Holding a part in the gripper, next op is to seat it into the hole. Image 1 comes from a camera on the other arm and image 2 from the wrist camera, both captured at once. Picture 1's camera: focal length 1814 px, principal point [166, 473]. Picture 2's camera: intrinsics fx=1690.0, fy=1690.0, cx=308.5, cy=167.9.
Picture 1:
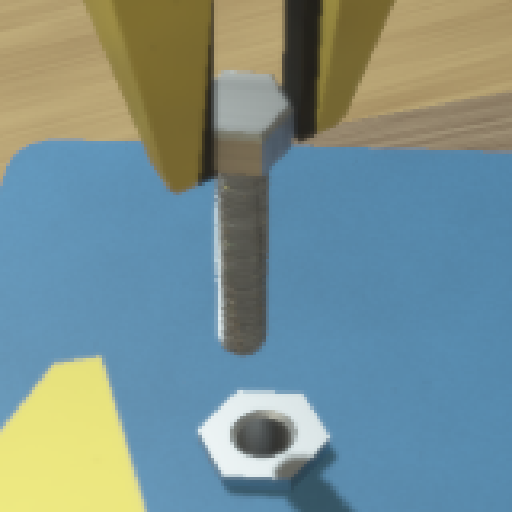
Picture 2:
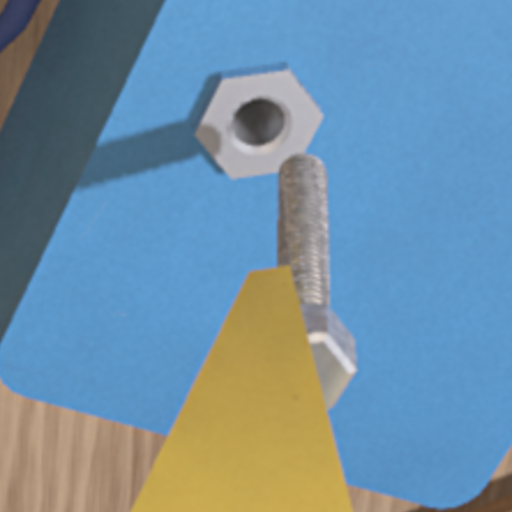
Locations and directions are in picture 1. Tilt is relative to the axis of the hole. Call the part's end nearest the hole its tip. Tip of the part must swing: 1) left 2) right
2
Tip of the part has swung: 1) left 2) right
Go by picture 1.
1
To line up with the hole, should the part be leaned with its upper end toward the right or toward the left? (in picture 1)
Its upper end should be leaned toward the left.
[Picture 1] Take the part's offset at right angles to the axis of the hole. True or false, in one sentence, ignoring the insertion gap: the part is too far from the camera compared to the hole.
True, it is too far from the camera.
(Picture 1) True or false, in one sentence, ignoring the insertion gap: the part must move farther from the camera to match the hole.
False, it must not move farther from the camera.
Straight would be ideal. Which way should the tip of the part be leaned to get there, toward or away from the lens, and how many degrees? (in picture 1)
Toward the lens, 11°
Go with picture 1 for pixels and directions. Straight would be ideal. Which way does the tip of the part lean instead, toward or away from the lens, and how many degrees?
Away from the lens, 11°
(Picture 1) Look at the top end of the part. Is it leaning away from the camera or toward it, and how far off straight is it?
Toward the camera, 11 degrees
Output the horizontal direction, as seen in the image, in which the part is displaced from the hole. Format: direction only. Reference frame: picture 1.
left
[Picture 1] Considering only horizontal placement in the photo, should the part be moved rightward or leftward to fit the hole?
It should be moved rightward.
